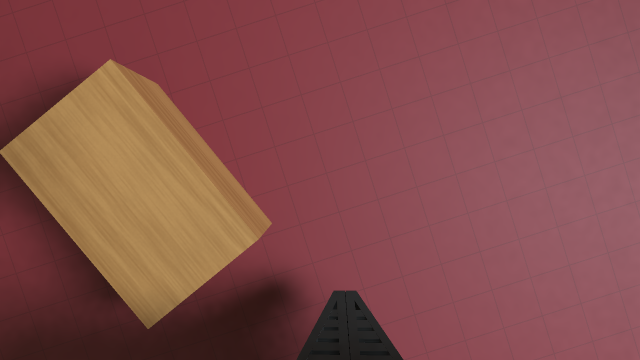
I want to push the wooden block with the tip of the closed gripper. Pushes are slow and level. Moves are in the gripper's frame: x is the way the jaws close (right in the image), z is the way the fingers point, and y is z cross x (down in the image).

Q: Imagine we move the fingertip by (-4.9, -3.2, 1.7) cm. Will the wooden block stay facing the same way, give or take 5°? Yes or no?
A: No

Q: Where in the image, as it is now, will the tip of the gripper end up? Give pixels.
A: (208, 201)

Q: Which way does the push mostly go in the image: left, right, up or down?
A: left

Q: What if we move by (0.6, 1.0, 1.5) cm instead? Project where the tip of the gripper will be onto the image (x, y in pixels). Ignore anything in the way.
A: (357, 294)

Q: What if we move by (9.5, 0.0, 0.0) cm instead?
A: (607, 307)
